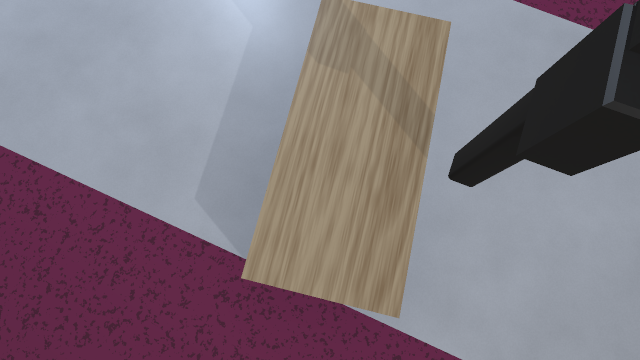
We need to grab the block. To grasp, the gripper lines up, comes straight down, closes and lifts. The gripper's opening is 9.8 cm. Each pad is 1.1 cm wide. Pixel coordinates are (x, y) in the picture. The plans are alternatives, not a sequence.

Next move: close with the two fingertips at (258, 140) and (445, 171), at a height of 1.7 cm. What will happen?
It's held firmly, and lifts cleanly.

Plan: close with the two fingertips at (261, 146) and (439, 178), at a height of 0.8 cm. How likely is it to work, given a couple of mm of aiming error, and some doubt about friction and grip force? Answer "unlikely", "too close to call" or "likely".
likely

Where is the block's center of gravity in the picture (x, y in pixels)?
(351, 153)
